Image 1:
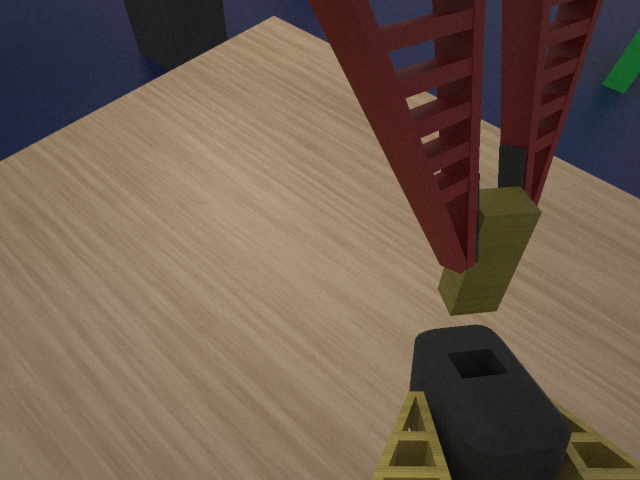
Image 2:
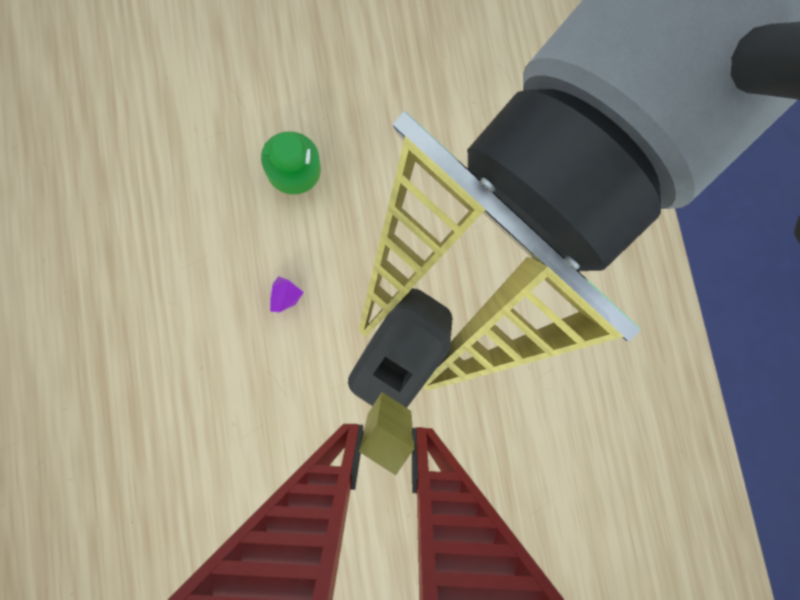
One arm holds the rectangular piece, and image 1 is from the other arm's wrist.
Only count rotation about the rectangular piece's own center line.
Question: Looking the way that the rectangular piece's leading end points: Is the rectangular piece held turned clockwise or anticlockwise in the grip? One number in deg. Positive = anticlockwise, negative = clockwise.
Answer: -30.2
